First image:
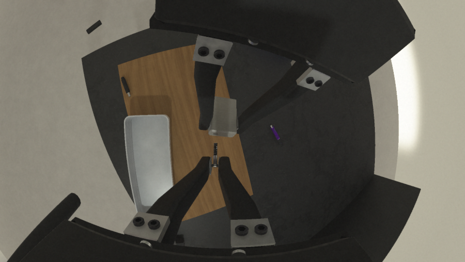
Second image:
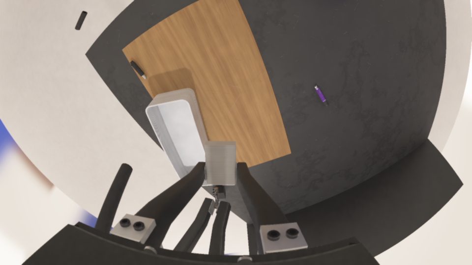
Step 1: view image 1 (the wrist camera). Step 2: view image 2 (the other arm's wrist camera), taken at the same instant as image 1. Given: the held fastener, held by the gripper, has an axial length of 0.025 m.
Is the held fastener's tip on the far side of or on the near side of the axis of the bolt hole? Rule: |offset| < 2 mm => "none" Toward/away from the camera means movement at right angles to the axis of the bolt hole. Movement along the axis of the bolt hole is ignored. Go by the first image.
far side
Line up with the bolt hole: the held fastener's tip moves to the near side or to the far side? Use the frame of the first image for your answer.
near side
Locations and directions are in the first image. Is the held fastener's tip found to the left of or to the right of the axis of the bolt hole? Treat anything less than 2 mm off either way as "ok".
ok
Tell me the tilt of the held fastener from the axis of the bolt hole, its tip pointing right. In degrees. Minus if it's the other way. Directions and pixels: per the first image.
0
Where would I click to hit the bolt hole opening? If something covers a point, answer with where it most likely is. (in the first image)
[215, 133]
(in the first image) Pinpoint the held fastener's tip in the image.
[215, 143]
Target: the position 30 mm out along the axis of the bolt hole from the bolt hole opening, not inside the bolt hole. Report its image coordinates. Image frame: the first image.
[214, 162]
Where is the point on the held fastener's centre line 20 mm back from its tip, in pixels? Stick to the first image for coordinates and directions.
[215, 162]
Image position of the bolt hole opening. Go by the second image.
[214, 182]
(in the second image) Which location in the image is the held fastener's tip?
[216, 188]
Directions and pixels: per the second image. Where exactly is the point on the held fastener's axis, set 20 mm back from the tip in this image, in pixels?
[217, 203]
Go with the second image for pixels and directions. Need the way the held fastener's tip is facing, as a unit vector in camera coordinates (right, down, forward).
[0.00, -0.98, -0.20]
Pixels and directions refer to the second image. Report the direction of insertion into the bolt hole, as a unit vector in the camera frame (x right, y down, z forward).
[0.00, -0.98, -0.20]
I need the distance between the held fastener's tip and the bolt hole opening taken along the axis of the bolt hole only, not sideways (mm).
8.9 mm
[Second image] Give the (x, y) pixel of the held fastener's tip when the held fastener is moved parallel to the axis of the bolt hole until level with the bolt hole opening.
[215, 180]
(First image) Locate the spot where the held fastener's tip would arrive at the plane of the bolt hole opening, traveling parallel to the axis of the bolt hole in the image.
[215, 135]
